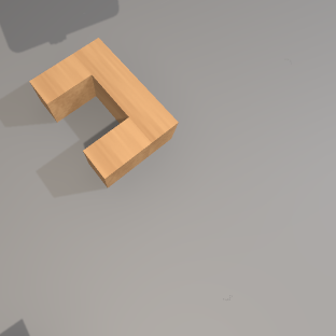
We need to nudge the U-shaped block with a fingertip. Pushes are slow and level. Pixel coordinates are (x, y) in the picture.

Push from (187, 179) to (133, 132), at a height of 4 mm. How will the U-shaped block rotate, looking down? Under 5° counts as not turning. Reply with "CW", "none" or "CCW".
none
